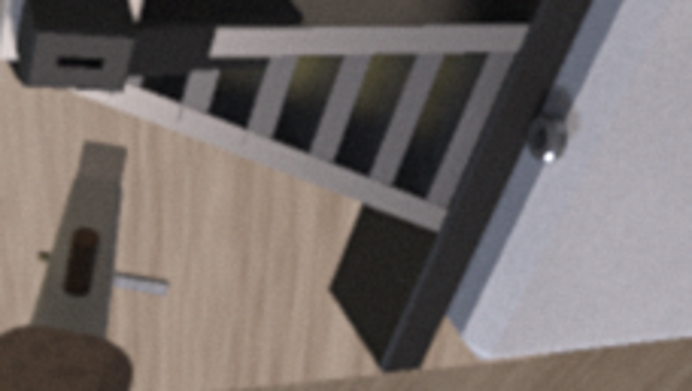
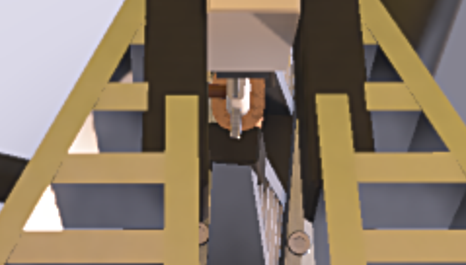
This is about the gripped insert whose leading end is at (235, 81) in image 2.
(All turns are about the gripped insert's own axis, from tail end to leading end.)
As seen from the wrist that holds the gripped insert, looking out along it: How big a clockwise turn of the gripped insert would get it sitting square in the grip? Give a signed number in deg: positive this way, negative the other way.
-3
